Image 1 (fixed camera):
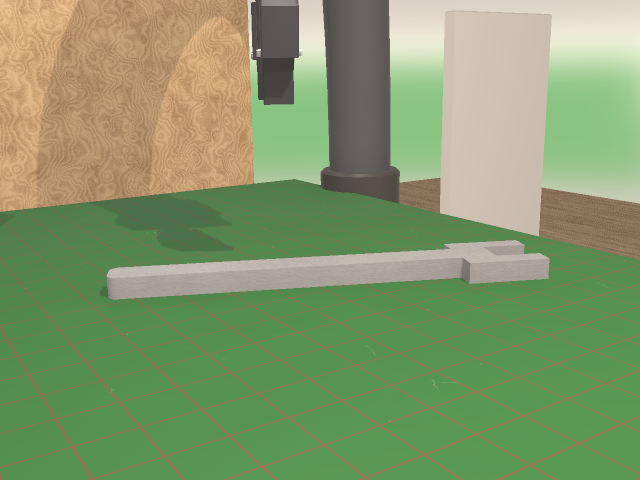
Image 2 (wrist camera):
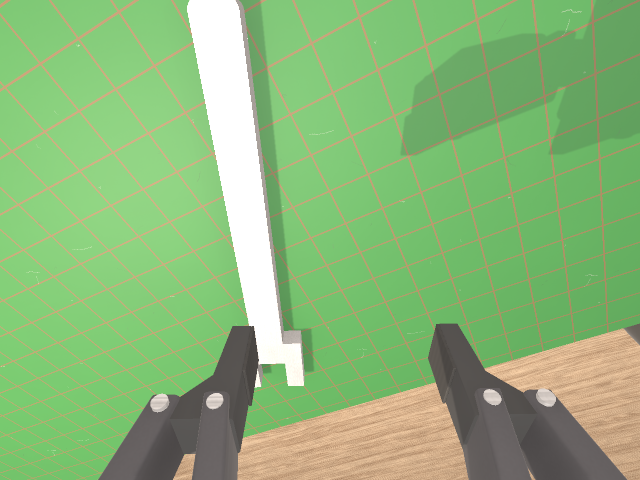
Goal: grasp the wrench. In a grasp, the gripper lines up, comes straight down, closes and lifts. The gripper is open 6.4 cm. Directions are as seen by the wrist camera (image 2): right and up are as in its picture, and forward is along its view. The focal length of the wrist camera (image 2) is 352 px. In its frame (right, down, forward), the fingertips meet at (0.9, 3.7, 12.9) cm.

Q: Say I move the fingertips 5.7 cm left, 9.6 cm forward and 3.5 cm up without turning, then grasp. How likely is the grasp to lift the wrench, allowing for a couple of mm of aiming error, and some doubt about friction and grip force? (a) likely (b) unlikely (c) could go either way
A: c
